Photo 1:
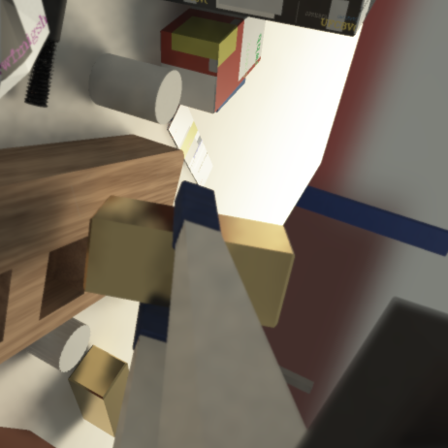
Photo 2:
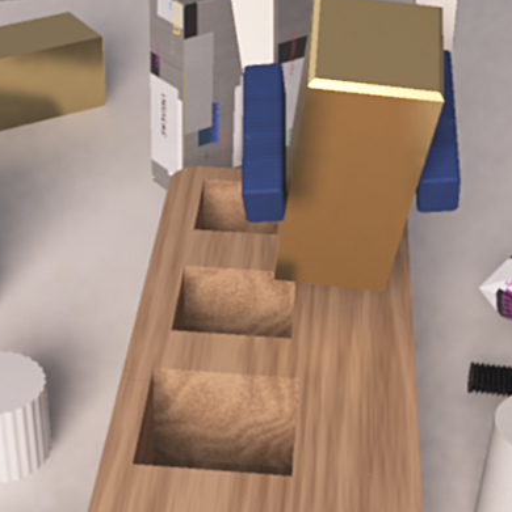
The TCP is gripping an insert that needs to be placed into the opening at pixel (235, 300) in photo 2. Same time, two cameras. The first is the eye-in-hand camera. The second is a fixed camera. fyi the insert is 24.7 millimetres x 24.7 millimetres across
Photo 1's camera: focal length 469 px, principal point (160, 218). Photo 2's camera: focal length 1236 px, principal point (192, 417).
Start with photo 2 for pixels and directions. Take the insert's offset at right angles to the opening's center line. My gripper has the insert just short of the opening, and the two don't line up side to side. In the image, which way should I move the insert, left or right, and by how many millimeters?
Left, 21 mm
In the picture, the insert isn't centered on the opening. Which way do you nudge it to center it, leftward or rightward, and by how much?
Leftward, 21 mm
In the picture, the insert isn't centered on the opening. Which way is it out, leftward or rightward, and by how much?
Rightward, 21 mm
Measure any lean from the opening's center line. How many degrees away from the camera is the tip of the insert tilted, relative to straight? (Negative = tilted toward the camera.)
20°
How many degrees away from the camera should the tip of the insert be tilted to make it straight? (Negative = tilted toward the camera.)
-20°
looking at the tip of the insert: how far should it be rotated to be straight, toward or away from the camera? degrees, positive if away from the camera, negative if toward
-20°
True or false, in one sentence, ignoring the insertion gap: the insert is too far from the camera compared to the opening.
True, it is too far from the camera.
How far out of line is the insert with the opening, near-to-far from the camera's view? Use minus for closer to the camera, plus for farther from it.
+6 mm
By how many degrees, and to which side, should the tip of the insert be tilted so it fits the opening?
4° to the right
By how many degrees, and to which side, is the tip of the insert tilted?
4° to the left
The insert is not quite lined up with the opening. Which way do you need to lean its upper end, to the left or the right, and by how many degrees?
To the left, 4°
